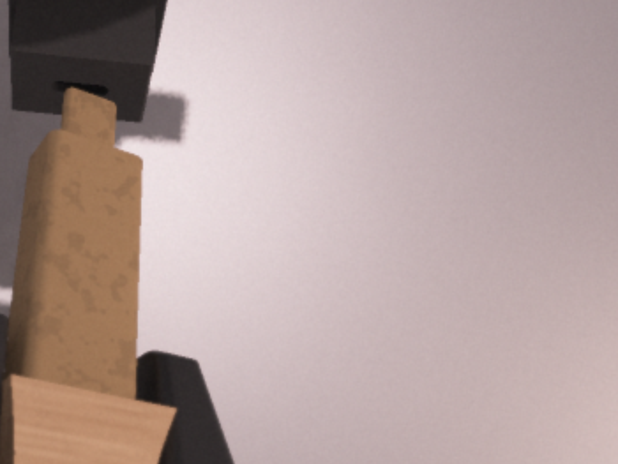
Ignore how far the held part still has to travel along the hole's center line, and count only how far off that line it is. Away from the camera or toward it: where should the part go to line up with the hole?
Away from it
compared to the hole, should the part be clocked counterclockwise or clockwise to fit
counterclockwise
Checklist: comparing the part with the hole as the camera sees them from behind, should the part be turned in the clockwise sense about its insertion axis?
No
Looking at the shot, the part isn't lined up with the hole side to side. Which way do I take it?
Left
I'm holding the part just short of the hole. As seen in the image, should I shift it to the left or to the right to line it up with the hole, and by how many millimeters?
To the left, 1 mm
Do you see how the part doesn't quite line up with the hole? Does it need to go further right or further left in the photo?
It needs to go further left.
